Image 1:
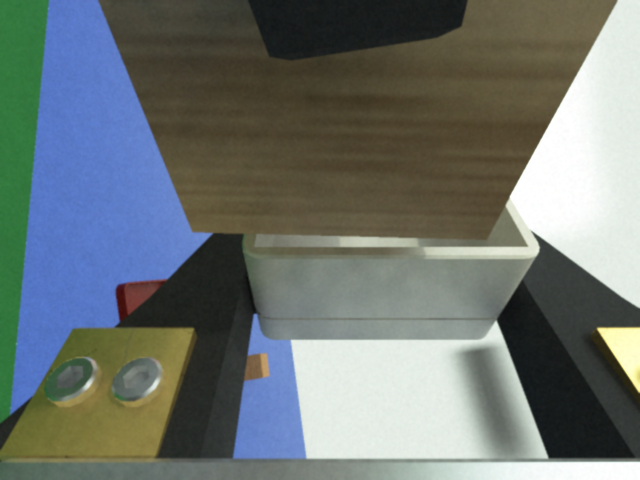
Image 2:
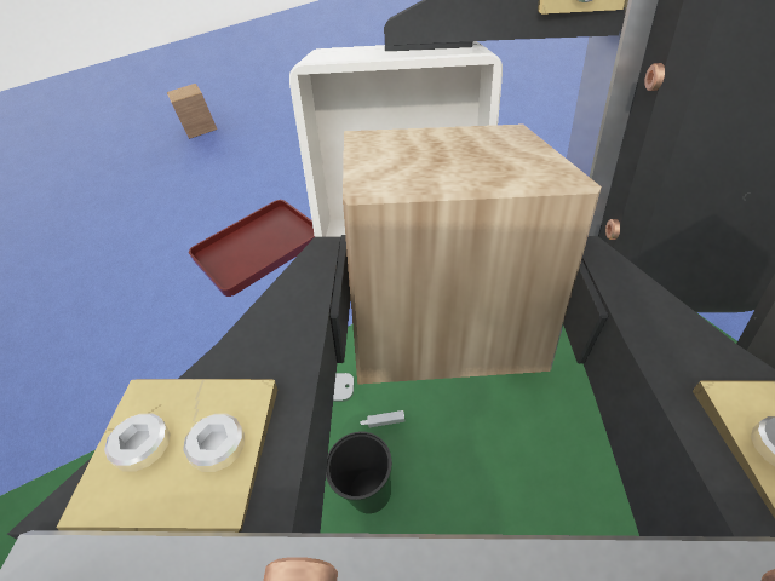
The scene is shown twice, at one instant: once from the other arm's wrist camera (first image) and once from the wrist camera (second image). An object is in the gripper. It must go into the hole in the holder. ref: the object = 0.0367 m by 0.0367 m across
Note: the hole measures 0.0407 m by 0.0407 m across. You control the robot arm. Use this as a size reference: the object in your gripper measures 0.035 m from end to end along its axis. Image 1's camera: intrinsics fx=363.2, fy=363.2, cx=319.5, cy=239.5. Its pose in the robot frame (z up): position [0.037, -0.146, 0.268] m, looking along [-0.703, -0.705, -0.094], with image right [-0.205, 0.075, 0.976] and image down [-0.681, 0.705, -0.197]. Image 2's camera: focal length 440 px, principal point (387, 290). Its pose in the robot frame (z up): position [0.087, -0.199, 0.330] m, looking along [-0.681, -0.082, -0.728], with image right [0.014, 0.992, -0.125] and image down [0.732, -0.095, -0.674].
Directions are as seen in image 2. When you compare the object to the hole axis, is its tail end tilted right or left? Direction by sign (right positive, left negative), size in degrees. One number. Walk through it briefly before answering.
Leading end at (430, 209)
30 mm back along its center line: (457, 282)
If it were straight, that would be at (442, 283)
The difference has a component of 15.2 px right
At about 5.85 px/mm, that's 15.2 / 5.85 = 2.6 mm
Its tail end leans asin(2.6 / 30) = 5° that way, so its leading end points left
=> 5
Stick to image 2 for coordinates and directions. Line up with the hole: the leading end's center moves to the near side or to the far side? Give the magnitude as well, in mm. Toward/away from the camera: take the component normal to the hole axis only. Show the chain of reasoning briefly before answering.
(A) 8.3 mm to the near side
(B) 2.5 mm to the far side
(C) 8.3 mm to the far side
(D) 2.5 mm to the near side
Image 2: leading end at (430, 209), hole at (398, 165)
Image 1: leading end at (338, 151), hole at (376, 168)
Let g be the gap along the axis, d the offset away from image 2's camera, and s the offset to the right in image 2
s ≈ 6.4 mm
In image 2 it looks 9.9 mm out along the axis: 0.33 g + 0.94 d - 0.08 s = 9.9
In image 1 it looks 2.1 mm out along the axis: 0.83 g - 0.14 d - 0.53 s = 2.1
Solving: g = 8.0 mm, d = 8.3 mm
=> A
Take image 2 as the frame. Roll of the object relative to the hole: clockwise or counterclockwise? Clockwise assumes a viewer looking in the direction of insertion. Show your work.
Across its leading end, its midline runs from (353, 213) to (506, 205)
Matched to the hole, that would run from (353, 215) to (506, 203)
So it's rolled about 2° clockwise
=> Clockwise
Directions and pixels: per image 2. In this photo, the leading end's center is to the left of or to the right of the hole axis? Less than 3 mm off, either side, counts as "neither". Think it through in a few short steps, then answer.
Leading end at (430, 209), hole at (398, 165)
Gap along the axis ≈ 8.0 mm
Pushed straight in, it lands at (428, 195)
Its miss has a component of 27.0 px right
Scale that way ≈ 4.21 px/mm
Offset = 27.0 / 4.21 = 6.4 mm
=> Right
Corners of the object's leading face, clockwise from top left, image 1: (245, 93), (431, 96), (477, 239), (200, 232)
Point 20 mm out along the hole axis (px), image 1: (391, 55)
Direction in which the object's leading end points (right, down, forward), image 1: [0.00, 0.64, 0.77]
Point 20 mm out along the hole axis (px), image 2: (399, 200)
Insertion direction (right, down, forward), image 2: [0.01, -0.58, 0.82]
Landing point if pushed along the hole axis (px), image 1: (336, 191)
